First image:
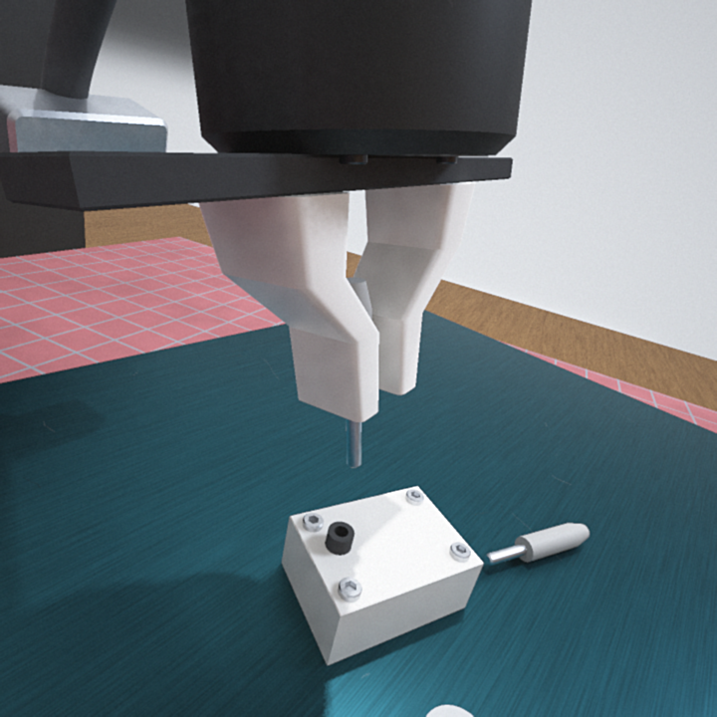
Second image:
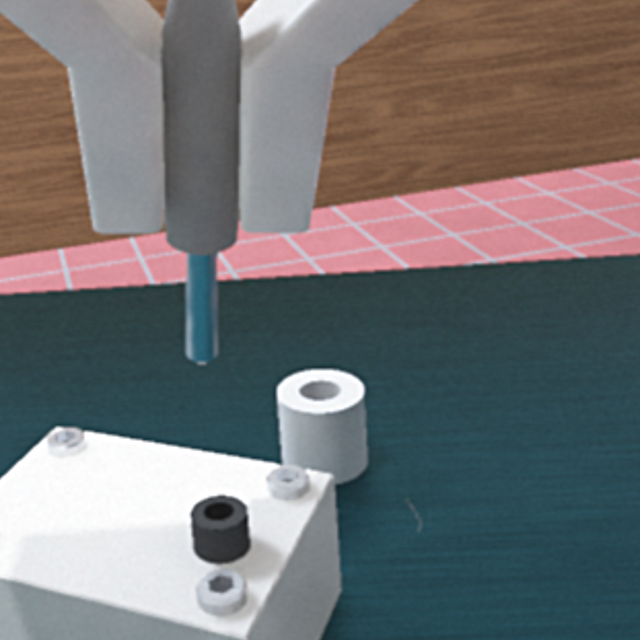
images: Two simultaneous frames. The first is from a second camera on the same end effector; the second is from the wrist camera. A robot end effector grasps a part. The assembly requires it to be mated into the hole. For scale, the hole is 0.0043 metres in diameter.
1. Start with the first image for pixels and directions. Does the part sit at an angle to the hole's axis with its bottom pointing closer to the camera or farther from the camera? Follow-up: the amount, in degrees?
1° closer
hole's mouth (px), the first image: (341, 531)
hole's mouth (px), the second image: (218, 511)
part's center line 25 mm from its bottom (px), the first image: (353, 383)
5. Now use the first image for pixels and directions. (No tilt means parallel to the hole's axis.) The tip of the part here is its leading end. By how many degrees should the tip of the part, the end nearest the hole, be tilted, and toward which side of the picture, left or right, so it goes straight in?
11° to the left
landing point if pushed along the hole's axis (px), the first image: (338, 528)
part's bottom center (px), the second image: (201, 356)
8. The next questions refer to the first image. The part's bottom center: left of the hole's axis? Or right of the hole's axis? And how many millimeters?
1 mm left
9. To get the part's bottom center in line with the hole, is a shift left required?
no
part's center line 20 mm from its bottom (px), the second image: (201, 222)
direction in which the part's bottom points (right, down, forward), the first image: [0.00, 0.92, 0.39]
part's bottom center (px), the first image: (353, 464)
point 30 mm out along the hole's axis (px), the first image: (361, 449)
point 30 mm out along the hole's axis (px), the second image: (199, 309)
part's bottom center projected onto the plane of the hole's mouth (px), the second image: (216, 517)
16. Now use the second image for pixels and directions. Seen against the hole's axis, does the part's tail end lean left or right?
right
